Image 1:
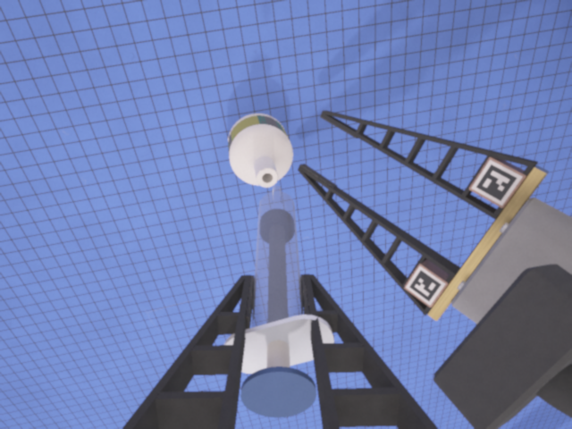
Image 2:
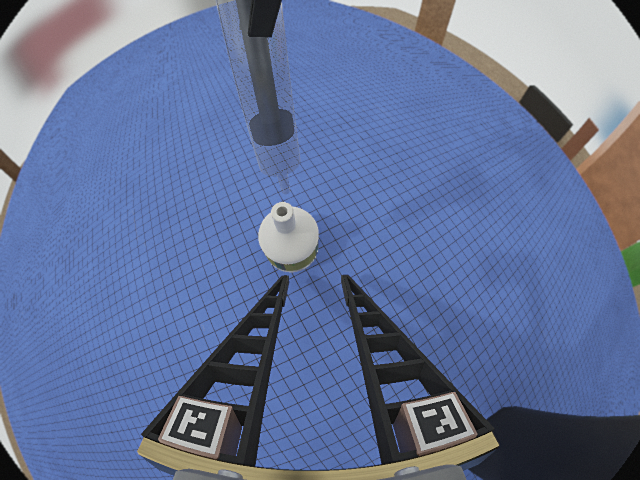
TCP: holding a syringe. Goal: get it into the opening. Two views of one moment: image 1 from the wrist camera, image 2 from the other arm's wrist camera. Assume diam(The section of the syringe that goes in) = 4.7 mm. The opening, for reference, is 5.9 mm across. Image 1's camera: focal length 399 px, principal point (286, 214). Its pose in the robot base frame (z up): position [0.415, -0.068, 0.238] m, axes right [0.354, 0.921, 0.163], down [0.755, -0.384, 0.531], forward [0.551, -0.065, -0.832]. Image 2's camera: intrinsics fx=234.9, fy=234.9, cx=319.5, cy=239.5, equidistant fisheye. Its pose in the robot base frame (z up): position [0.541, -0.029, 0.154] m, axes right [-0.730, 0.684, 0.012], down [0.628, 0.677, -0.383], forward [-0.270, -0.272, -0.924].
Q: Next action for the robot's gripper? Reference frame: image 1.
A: Tilt the syringe's rear end 8° right and 2° to the far side, pivoting on its leading end. Shift the syringe 3 mm left and 3 mm to the far side. Then slide it straight in.
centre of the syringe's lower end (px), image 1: (276, 188)
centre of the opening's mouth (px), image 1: (267, 178)
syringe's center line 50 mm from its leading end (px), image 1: (277, 251)
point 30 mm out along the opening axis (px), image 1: (275, 207)
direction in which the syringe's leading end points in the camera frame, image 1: [-0.02, -0.53, 0.85]
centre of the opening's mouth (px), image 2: (282, 211)
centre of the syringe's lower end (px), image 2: (286, 191)
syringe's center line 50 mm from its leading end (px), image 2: (263, 82)
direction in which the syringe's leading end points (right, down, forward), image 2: [0.04, 0.50, 0.87]
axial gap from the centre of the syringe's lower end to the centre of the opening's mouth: 19 mm
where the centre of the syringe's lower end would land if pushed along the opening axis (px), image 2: (290, 212)
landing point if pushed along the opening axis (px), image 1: (271, 171)
